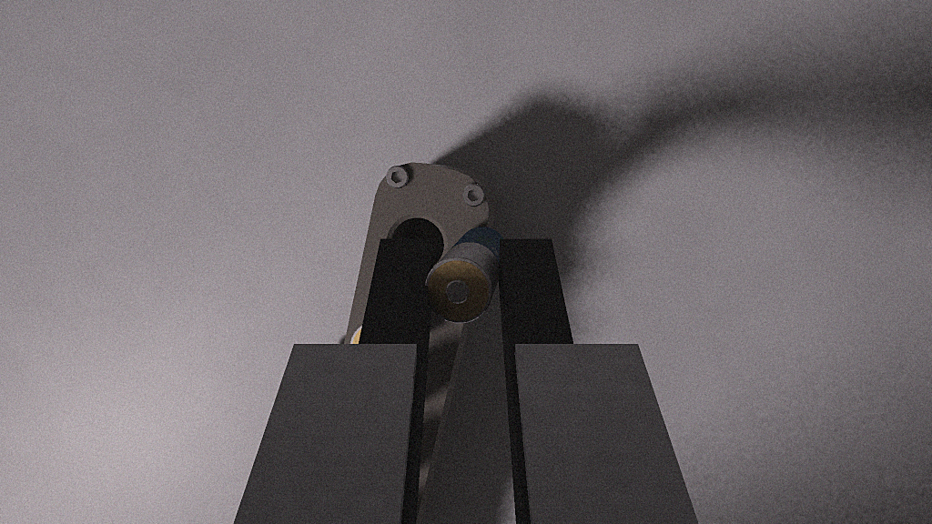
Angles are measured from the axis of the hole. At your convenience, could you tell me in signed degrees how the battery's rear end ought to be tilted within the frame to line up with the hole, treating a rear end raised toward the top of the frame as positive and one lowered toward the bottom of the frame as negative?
+3°
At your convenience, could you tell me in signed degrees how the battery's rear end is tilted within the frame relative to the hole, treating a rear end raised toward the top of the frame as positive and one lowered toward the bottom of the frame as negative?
-3°
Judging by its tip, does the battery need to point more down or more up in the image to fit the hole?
down
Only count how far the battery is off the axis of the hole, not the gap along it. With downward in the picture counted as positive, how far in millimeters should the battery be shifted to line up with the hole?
-1.5 mm
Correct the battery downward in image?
No
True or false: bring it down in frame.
False
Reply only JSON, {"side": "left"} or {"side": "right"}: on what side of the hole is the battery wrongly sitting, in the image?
{"side": "right"}
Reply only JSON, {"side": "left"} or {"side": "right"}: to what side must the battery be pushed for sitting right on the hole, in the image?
{"side": "left"}
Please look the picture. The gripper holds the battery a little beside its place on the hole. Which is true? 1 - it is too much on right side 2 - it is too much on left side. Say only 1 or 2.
1
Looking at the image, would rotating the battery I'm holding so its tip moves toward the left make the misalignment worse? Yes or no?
No
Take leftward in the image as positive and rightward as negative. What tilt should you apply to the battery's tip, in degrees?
2°
